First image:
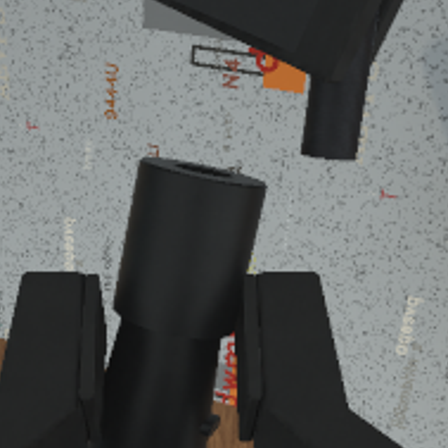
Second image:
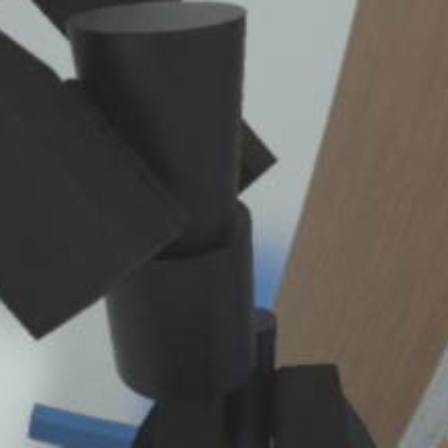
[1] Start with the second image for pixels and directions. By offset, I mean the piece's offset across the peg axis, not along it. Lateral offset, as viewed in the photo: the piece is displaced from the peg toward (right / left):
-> Left
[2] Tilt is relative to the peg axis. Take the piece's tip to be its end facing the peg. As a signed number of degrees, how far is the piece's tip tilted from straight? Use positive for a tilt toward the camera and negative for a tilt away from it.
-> -5.5°
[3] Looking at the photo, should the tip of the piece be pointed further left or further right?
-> It should be pointed further left.
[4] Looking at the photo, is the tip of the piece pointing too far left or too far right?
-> It's pointing too far right.
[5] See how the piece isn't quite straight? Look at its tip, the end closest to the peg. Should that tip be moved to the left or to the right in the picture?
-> Left
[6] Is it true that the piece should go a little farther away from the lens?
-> Yes
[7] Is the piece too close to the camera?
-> Yes.
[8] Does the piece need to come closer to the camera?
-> No.
